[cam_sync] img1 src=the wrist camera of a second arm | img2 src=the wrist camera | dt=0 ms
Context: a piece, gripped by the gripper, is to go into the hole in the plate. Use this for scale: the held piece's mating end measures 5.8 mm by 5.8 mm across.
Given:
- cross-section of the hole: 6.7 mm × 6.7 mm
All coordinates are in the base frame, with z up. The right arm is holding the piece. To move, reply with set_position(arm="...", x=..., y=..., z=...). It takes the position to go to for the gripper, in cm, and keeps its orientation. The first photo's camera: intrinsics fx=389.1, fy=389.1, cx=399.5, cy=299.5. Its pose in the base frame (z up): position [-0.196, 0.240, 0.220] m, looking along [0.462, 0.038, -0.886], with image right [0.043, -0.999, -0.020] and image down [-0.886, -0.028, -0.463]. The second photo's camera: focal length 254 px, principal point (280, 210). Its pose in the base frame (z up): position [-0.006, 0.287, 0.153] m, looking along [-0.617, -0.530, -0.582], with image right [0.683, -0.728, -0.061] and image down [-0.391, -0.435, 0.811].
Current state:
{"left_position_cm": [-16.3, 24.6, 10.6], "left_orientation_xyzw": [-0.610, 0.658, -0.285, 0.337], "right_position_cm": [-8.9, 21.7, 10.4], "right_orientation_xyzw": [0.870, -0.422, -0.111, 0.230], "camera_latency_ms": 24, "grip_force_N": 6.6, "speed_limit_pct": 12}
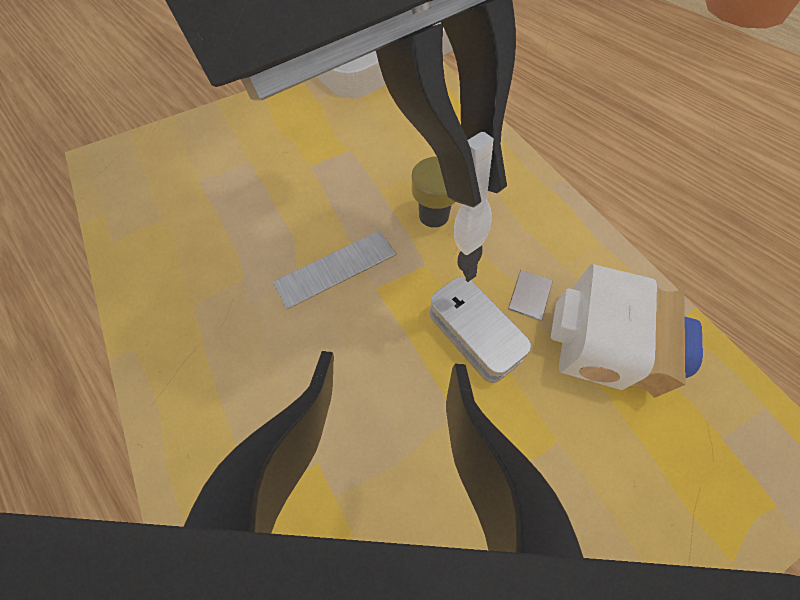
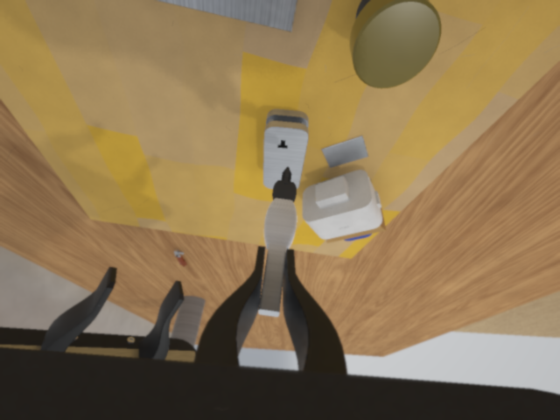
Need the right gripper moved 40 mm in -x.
set_position(arm="right", x=-12.9, y=21.7, z=10.4)
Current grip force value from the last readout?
6.6 N
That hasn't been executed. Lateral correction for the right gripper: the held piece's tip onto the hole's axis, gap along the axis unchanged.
set_position(arm="right", x=-9.1, y=22.0, z=10.4)
